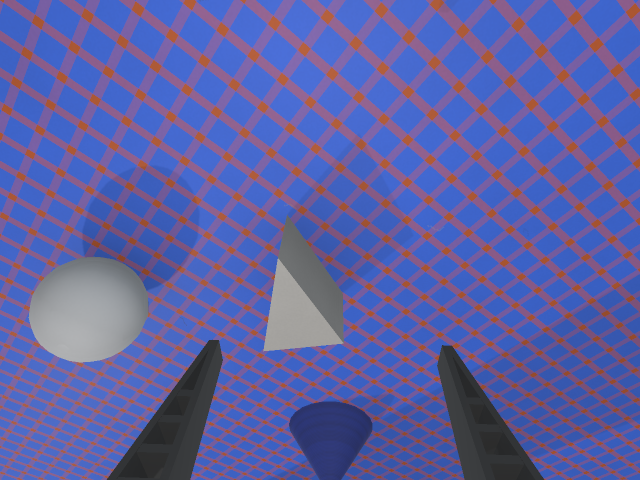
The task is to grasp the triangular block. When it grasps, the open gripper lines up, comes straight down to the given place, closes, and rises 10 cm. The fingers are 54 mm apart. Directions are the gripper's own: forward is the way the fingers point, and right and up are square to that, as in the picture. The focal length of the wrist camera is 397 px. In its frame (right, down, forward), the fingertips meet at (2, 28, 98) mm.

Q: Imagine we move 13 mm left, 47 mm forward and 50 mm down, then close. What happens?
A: The fingers miss it, and close on air.

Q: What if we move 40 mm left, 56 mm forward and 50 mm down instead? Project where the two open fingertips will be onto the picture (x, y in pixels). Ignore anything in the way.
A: (177, 327) and (300, 330)

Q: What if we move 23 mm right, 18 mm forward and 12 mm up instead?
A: (317, 271) and (520, 275)
